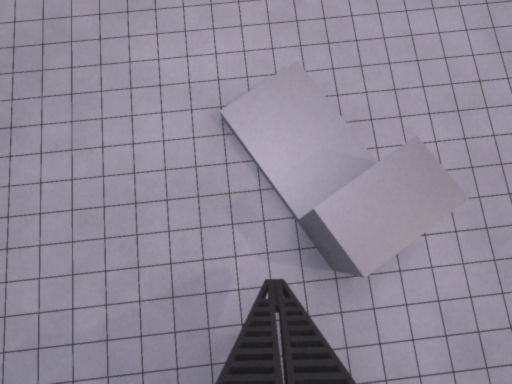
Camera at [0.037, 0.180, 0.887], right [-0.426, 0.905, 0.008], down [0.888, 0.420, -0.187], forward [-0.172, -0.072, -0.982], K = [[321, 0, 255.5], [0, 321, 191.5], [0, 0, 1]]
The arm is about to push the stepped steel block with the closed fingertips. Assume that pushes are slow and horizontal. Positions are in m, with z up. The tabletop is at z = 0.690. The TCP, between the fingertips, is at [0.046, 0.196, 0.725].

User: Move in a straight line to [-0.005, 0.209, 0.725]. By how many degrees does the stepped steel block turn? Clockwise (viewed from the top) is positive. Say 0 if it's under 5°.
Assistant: 0

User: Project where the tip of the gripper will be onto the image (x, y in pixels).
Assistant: [339, 200]

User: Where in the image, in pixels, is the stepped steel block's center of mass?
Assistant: [345, 187]

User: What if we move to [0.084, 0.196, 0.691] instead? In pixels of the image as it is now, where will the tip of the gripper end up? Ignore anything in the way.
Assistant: [242, 339]

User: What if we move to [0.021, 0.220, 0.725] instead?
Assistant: [339, 256]

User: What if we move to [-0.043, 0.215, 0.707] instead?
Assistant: [365, 151]

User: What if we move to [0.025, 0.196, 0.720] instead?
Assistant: [290, 244]

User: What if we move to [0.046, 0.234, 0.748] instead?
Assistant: [363, 329]
